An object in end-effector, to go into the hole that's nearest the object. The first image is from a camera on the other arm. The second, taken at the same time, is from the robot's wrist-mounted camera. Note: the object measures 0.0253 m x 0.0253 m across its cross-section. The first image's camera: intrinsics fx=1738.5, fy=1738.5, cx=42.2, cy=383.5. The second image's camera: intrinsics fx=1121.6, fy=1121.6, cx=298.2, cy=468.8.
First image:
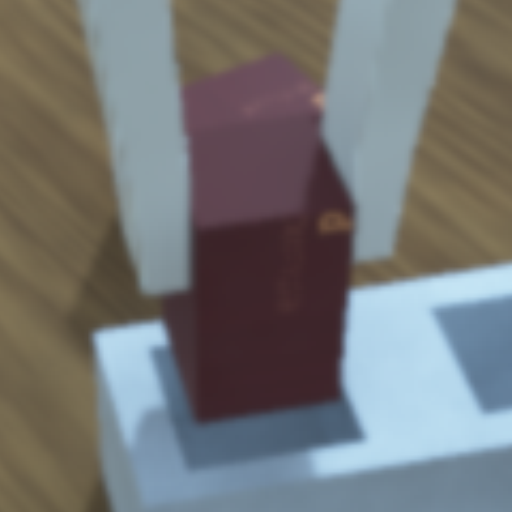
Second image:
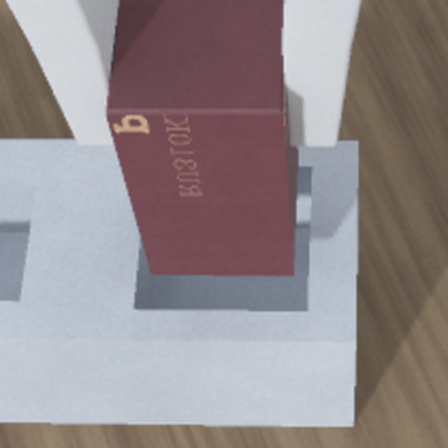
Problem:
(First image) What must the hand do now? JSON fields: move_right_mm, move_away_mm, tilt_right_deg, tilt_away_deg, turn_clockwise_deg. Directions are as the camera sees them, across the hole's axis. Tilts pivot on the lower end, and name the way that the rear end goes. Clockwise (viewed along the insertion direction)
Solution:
{"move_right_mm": 1.0, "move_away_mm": -0.1, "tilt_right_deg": 0, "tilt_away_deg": 0, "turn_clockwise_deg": 0}
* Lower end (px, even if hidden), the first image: (249, 365)
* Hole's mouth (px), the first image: (254, 392)
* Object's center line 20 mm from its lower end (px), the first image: (252, 278)
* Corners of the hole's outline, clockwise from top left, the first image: (147, 347), (316, 320), (368, 441), (187, 471)
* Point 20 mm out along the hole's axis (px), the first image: (257, 308)
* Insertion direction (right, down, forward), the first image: [0.06, 0.71, 0.70]
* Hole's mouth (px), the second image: (224, 236)
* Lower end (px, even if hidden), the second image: (226, 217)
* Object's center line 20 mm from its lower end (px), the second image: (215, 145)
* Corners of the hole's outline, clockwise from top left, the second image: (147, 166), (312, 166), (307, 311), (133, 309)
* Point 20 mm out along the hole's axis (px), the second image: (213, 169)
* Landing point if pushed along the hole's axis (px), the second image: (230, 238)
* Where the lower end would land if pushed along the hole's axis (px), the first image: (248, 392)

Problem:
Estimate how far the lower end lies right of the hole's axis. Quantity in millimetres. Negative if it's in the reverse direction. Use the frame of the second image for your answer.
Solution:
1
